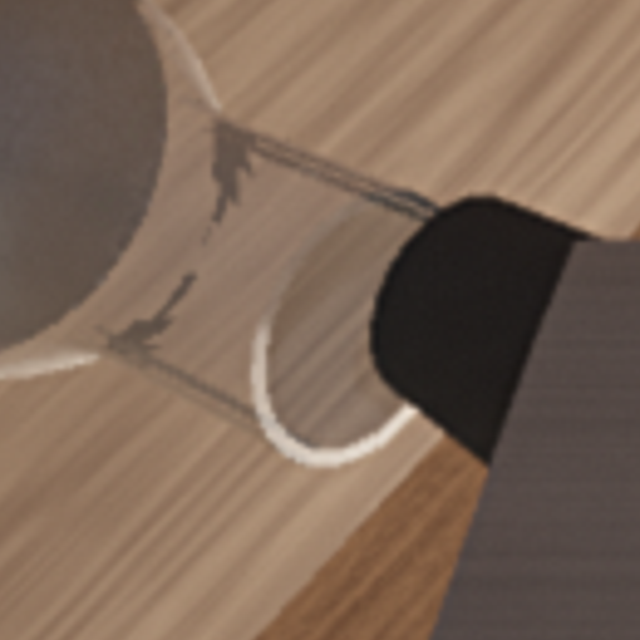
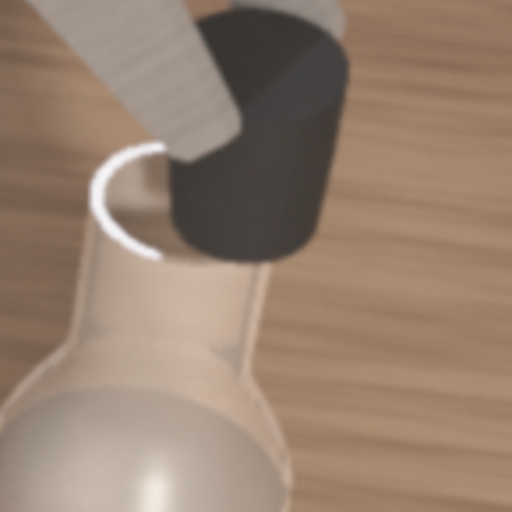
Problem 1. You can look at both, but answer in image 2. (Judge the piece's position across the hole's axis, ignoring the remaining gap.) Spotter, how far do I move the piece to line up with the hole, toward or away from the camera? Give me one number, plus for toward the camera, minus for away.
-3 mm
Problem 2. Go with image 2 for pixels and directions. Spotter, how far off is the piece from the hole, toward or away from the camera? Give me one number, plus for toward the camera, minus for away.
+3 mm
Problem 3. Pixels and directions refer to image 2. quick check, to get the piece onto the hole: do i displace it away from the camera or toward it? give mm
away from the camera, 3 mm
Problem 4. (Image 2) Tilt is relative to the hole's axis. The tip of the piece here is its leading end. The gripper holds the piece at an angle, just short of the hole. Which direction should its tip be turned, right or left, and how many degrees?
Left, 5 degrees
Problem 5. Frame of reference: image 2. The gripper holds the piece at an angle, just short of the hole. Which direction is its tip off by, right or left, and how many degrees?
Right, 5 degrees
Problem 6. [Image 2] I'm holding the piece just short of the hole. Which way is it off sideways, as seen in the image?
Right.
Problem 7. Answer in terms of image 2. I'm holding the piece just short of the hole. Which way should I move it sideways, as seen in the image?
Left.
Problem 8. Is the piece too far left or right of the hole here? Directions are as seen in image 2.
right
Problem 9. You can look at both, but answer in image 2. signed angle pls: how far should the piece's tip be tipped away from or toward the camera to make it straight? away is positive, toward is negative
-3°
